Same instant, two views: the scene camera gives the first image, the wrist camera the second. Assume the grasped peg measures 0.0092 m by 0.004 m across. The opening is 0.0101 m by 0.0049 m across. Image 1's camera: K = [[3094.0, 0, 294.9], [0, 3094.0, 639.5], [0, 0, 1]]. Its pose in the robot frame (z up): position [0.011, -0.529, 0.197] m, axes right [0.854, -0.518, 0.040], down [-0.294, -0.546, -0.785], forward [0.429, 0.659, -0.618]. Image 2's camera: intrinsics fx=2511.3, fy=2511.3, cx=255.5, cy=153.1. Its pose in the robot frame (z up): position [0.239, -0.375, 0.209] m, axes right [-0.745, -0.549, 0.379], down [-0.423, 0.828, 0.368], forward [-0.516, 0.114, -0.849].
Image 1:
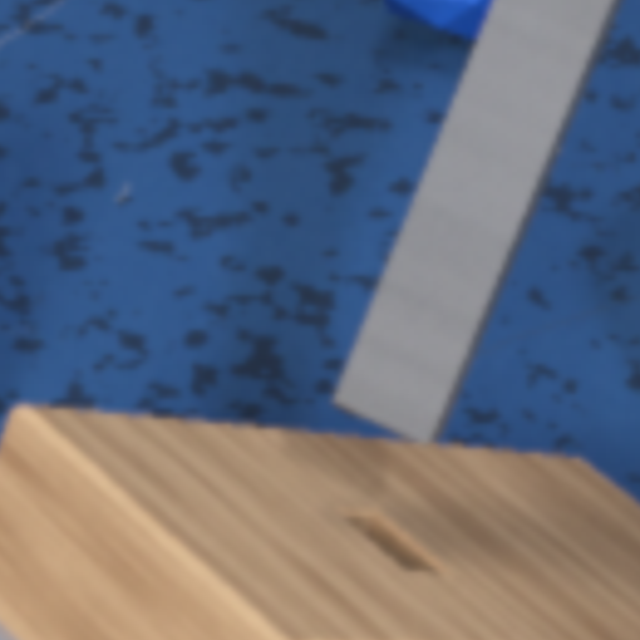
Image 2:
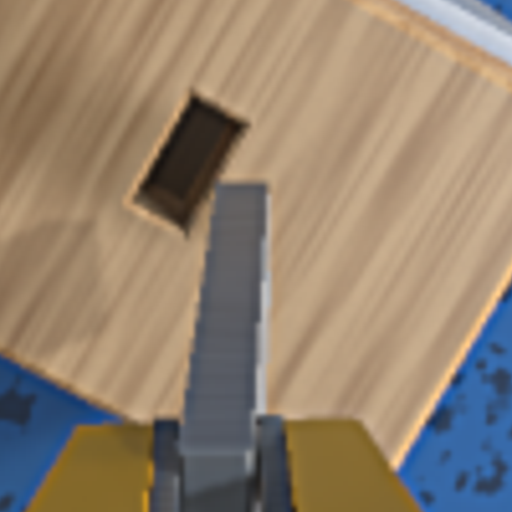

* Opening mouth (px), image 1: x=392, y=540
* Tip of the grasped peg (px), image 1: x=385, y=422
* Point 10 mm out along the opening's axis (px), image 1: x=436, y=440
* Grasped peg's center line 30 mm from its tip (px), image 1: x=518, y=96
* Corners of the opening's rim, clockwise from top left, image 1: x=338, y=510, x=377, y=513, x=446, y=570, x=406, y=568
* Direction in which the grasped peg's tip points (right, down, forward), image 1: [-0.36, 0.88, 0.32]
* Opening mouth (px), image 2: x=186, y=163
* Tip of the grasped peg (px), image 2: x=243, y=238
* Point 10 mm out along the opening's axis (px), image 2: x=186, y=188
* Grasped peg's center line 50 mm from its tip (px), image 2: x=223, y=458
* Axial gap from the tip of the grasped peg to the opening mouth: 0.011 m
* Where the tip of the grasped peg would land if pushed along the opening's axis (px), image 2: x=241, y=209
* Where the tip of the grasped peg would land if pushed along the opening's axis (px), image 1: x=338, y=530

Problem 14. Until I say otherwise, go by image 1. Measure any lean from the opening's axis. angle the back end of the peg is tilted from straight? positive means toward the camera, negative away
-3°

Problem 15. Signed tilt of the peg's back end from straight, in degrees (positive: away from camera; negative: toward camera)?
+3°

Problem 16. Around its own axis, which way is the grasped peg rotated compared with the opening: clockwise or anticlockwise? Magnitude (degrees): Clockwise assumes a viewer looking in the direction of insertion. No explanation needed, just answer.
Anticlockwise, 31 degrees

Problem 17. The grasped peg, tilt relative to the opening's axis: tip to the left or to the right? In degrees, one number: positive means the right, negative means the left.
1

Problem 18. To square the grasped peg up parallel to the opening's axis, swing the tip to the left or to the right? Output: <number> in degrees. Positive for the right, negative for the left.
-1

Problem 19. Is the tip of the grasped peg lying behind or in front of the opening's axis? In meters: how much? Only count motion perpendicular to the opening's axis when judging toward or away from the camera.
In front, 0.003 m

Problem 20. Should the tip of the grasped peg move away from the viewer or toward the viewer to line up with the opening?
Away

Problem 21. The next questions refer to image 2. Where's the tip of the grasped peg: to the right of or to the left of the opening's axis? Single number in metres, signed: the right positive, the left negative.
0.004

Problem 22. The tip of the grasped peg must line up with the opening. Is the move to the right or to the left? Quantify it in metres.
Left, 0.004 m
